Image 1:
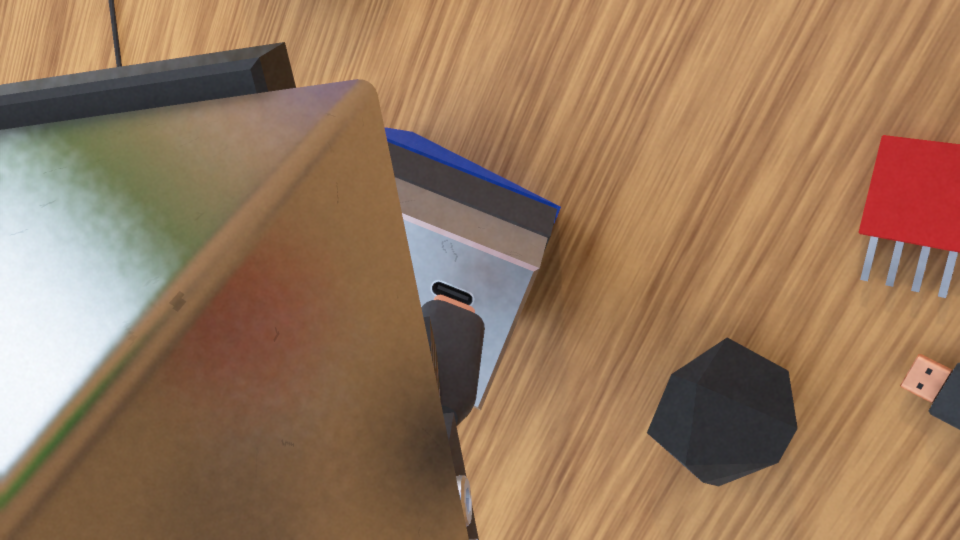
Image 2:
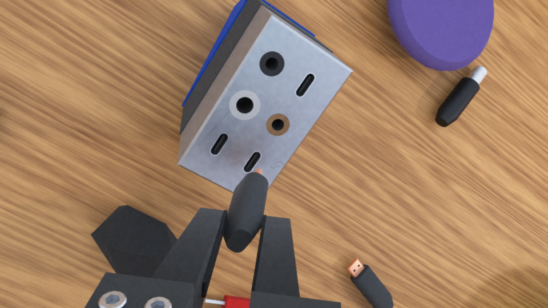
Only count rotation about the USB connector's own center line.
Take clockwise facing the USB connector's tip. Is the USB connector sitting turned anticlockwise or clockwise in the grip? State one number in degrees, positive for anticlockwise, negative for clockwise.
31
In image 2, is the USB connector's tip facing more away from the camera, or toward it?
Away
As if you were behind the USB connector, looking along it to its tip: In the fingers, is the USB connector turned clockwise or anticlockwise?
Clockwise
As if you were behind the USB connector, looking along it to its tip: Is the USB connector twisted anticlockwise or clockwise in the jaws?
Clockwise
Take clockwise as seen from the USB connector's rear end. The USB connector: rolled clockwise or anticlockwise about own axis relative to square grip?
Clockwise
